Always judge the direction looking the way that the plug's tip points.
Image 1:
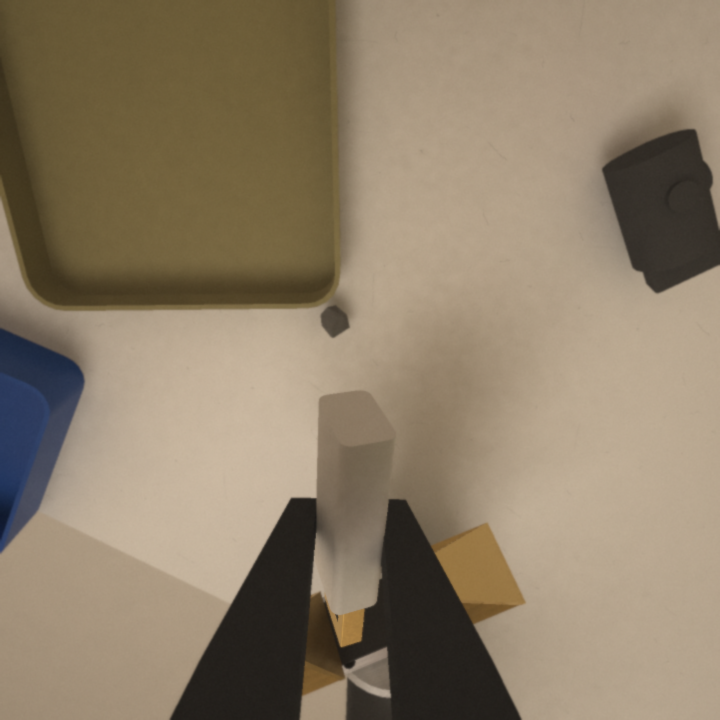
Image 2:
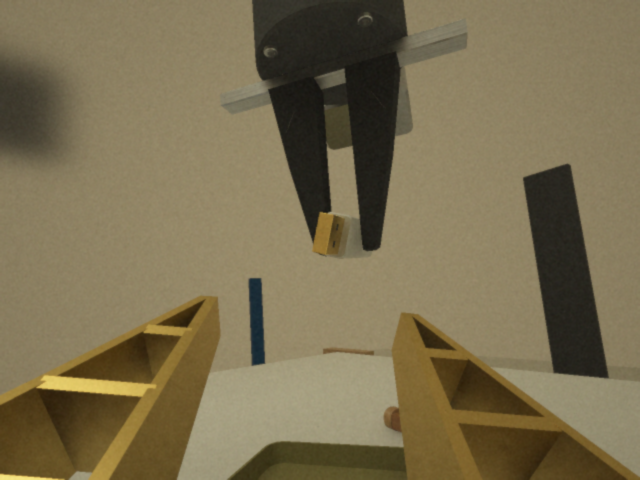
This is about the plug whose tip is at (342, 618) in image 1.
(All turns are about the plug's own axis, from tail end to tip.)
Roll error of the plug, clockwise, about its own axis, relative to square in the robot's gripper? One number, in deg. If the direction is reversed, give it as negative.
-19
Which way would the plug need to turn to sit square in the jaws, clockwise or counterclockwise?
clockwise
